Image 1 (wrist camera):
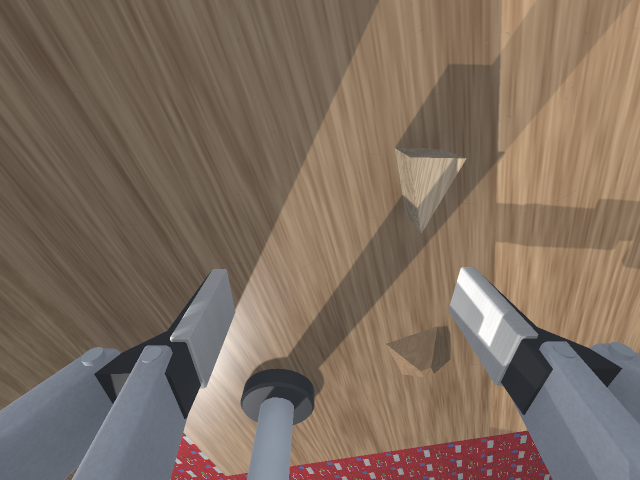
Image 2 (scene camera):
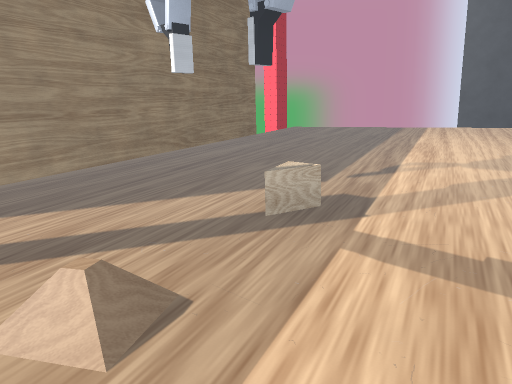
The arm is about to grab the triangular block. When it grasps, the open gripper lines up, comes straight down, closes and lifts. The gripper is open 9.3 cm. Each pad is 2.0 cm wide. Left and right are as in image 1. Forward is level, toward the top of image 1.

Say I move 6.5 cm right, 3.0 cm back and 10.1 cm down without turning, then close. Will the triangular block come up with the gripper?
No.

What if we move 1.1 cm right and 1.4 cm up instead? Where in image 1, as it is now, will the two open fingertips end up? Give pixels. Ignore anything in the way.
(249, 315) and (499, 313)

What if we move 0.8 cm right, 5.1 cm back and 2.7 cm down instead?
(270, 331) and (425, 329)
